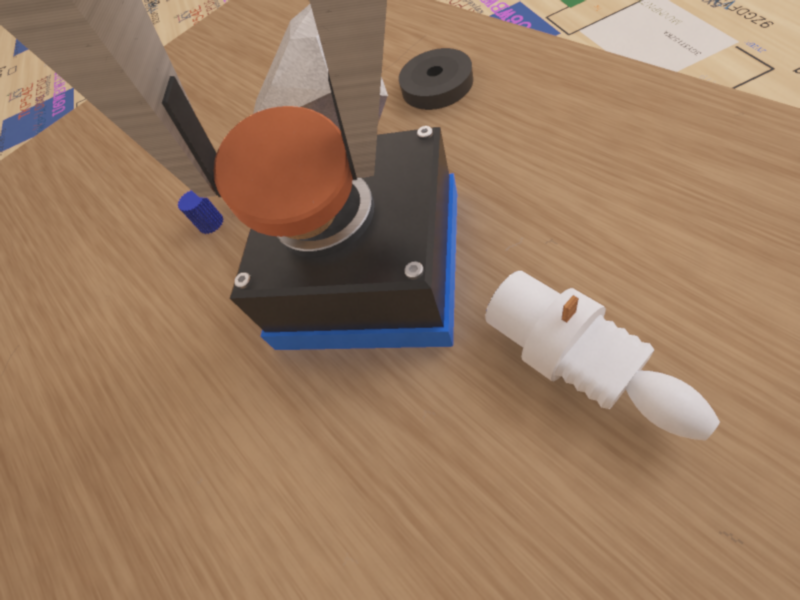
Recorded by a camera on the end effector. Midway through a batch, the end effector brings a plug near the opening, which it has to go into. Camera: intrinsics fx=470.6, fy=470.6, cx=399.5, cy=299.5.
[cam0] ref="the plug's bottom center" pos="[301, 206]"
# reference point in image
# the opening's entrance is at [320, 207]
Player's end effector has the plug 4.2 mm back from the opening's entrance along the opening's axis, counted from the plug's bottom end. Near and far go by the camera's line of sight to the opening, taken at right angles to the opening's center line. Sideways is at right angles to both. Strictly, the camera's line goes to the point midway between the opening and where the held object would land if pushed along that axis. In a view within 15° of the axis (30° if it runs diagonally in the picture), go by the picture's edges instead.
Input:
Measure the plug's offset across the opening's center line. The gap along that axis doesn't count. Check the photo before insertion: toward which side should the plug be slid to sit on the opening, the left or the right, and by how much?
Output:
The right, 5.7 mm

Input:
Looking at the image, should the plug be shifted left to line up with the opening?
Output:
No

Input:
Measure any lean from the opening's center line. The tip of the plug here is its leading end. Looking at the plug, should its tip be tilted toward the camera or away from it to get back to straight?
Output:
toward

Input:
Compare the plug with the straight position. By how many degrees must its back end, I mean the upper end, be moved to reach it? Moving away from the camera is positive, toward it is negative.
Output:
+17°

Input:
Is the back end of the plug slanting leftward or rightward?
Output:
It slants rightward.

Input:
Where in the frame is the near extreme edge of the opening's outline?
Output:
[336, 233]

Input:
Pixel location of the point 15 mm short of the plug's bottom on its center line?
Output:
[291, 184]

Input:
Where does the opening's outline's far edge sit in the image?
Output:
[306, 183]

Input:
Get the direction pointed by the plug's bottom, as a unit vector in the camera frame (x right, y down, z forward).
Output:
[0.02, 0.30, 0.95]

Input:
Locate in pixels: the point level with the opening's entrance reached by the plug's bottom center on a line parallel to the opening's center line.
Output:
[306, 214]
